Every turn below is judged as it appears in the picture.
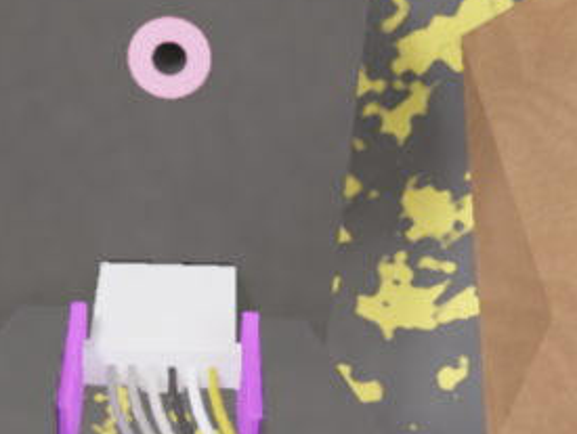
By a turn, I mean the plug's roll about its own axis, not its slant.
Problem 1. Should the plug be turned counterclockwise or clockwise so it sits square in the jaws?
clockwise
